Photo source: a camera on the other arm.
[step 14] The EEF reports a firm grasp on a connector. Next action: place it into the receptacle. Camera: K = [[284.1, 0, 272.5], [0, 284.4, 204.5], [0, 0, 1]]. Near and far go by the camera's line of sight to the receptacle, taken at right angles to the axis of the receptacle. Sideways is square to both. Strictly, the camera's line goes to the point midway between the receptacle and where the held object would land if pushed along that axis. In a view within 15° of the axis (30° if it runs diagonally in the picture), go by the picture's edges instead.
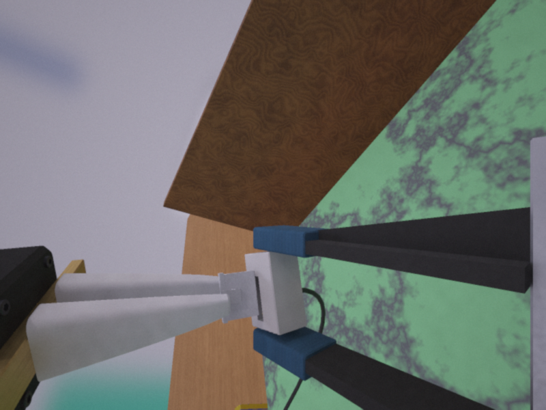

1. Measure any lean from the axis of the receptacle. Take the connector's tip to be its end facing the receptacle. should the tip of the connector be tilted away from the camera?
yes

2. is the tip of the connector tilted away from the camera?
no

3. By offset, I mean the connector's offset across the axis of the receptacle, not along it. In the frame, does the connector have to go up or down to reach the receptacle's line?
It has to go down in the frame.

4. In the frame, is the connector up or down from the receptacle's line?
It's up from the line in the frame.

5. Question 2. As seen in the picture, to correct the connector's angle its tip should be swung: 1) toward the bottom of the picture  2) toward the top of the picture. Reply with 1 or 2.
2

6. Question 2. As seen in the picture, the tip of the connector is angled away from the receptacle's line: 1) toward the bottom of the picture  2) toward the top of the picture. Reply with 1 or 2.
1

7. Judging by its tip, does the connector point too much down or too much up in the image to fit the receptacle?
down
